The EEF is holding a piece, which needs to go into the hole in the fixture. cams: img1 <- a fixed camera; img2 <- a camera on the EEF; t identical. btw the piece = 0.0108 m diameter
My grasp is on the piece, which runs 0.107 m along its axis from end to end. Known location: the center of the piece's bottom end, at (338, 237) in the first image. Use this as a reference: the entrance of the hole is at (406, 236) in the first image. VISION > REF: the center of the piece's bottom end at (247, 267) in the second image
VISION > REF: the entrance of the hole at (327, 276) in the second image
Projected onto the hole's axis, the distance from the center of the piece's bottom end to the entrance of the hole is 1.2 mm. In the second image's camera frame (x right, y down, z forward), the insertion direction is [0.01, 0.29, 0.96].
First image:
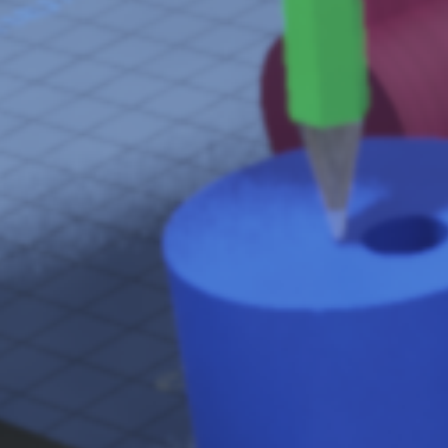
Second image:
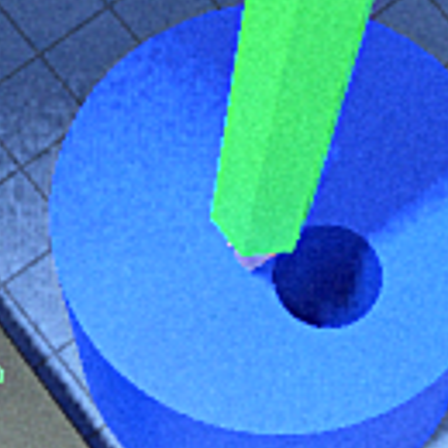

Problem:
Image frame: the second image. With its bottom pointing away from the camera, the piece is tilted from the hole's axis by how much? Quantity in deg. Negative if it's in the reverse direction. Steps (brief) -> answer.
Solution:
Bottom at (247, 267)
50 mm back along its center line: (288, 92)
If it were straight, that would be at (254, 95)
The difference has a component of 7.5 px away from the camera
At about 10.26 px/mm, that's 7.5 / 10.26 = 0.7 mm
Its top leans asin(0.7 / 50) = 1° that way, so its bottom points toward the camera
So: -1

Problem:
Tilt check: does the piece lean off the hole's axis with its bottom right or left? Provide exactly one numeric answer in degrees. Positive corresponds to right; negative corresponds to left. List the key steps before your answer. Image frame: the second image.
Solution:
Bottom at (247, 267)
50 mm back along its center line: (288, 92)
If it were straight, that would be at (254, 95)
The difference has a component of 33.9 px right
At about 11.16 px/mm, that's 33.9 / 11.16 = 3.0 mm
Its top leans asin(3.0 / 50) = 3° that way, so its bottom points left
So: -3

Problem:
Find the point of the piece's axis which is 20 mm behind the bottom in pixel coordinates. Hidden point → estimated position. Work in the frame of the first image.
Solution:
(328, 99)

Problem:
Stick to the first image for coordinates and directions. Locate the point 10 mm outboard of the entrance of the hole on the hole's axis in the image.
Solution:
(397, 168)

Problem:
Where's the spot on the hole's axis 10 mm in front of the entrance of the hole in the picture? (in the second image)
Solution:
(332, 248)

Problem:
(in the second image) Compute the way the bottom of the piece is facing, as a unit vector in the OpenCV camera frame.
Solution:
[-0.05, 0.30, 0.95]

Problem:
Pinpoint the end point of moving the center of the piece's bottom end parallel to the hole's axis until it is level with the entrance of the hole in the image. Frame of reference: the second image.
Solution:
(247, 270)

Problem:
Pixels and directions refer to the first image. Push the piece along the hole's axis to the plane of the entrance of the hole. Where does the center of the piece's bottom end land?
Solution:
(339, 245)
